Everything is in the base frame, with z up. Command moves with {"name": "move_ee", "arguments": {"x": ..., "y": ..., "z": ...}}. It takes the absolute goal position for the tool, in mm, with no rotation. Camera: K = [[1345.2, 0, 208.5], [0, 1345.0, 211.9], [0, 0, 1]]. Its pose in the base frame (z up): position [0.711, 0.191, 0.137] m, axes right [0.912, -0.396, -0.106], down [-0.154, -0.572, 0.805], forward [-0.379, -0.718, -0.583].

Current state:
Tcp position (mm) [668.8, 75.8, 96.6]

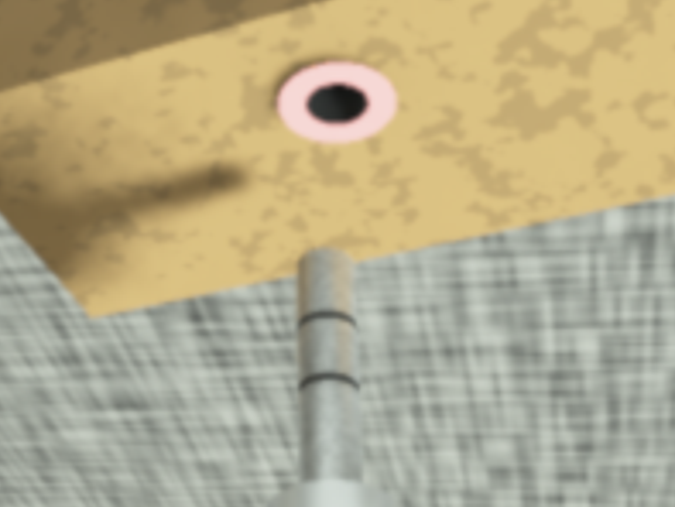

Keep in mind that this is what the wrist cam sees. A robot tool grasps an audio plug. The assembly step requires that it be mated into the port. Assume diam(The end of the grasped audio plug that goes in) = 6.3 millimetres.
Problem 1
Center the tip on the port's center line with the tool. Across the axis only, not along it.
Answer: {"name": "move_ee", "arguments": {"x": 673.4, "y": 84.1, "z": 96.3}}
